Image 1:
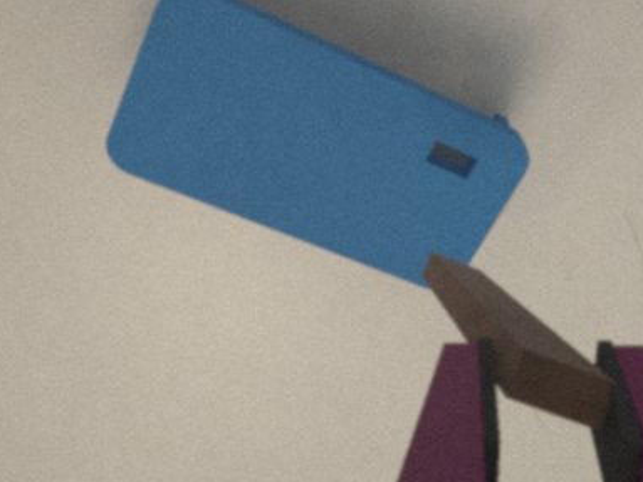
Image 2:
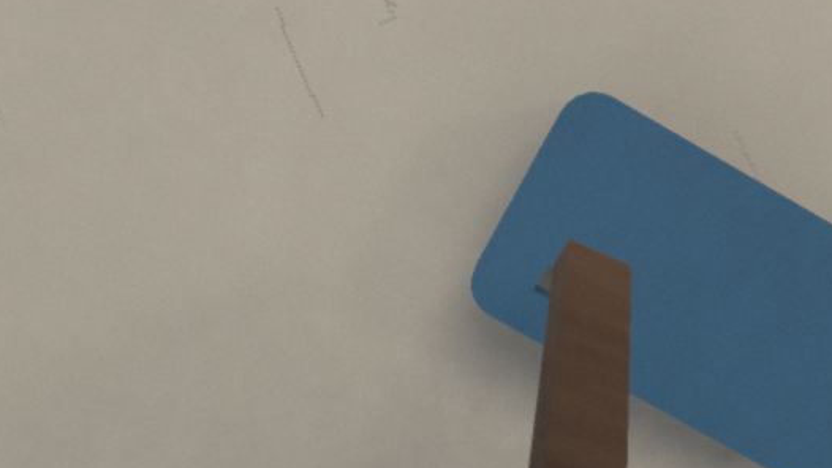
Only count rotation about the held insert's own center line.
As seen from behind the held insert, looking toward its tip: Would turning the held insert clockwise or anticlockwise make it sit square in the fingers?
Anticlockwise
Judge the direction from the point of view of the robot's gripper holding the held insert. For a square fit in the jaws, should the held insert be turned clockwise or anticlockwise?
Anticlockwise
